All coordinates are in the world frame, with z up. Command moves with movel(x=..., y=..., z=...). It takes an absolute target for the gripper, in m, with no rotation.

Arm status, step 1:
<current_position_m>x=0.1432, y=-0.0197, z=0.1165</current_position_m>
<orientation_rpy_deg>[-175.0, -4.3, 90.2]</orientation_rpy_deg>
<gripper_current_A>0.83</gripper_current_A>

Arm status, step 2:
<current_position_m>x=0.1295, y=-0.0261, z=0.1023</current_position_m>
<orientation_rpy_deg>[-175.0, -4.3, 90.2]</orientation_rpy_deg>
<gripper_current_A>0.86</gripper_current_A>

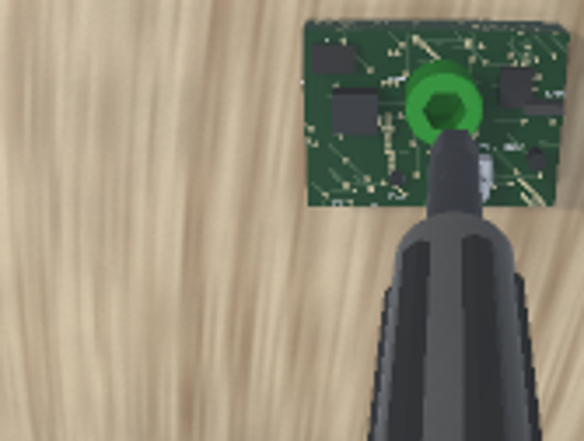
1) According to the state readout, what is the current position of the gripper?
x=0.1295, y=-0.0261, z=0.1023
